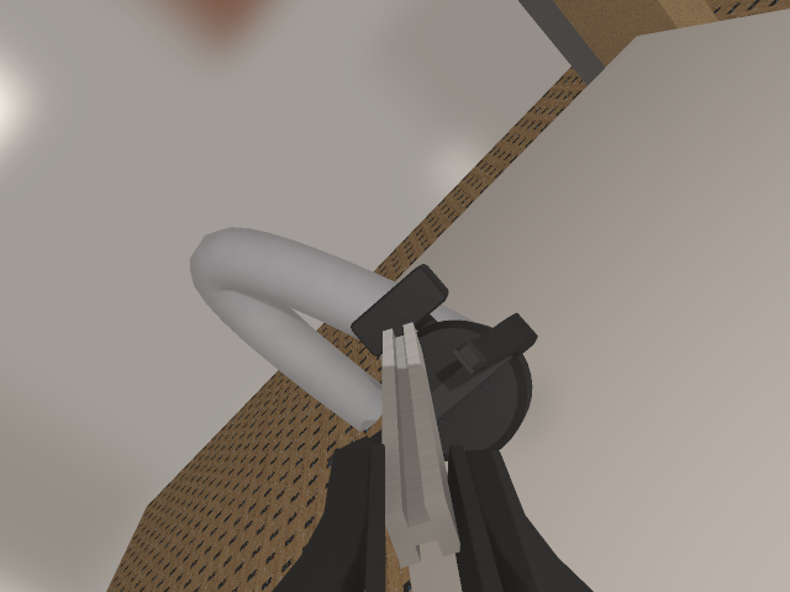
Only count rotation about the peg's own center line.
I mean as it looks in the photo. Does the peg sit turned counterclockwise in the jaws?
yes

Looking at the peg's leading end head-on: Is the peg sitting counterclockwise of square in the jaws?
no
